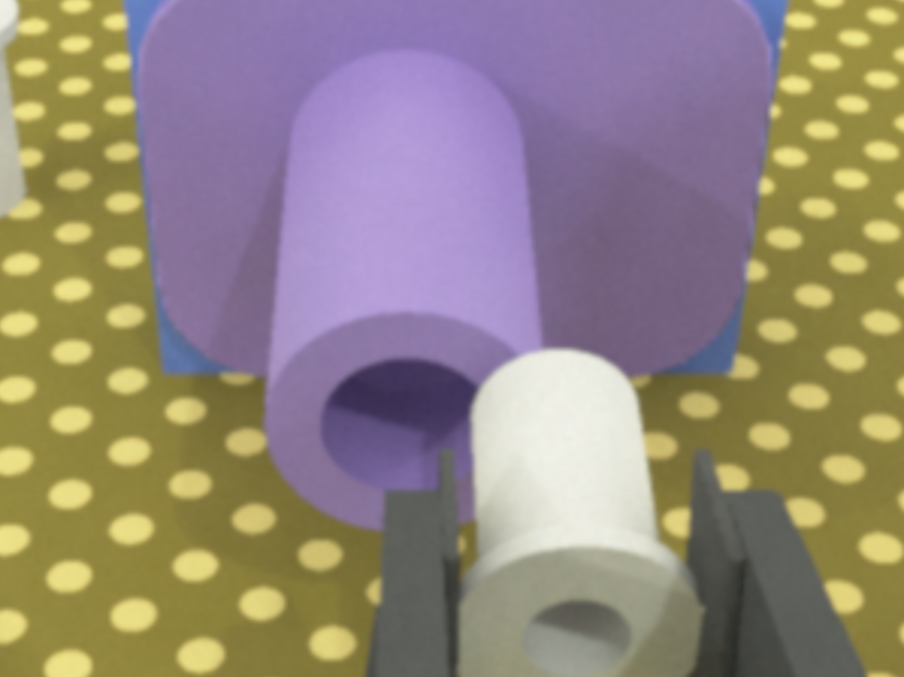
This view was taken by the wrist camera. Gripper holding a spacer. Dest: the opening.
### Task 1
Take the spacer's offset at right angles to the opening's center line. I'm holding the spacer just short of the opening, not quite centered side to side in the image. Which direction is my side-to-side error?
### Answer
Rightward.
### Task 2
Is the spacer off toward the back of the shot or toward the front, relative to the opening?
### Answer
Toward the front
